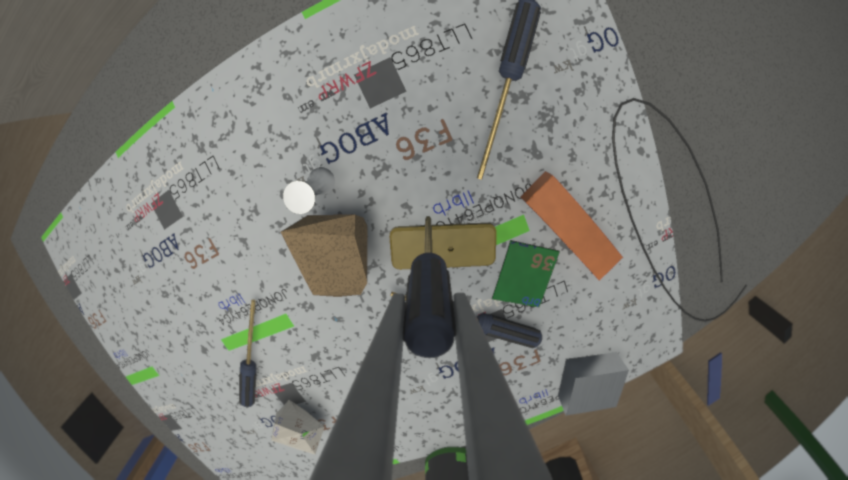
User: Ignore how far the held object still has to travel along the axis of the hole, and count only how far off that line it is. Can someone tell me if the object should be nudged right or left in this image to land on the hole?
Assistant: It should be nudged right.

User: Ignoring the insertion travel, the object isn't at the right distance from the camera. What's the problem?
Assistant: It's too close to the camera.

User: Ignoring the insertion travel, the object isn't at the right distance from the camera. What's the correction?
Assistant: Move it farther from the camera.

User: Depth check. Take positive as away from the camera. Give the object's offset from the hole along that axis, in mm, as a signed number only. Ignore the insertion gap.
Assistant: -32.5
